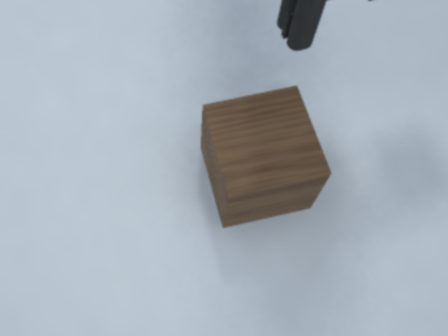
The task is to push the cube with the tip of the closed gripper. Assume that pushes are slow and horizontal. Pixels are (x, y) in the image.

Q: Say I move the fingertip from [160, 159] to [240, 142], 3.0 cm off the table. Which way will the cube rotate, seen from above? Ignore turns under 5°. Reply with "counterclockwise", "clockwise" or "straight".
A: clockwise
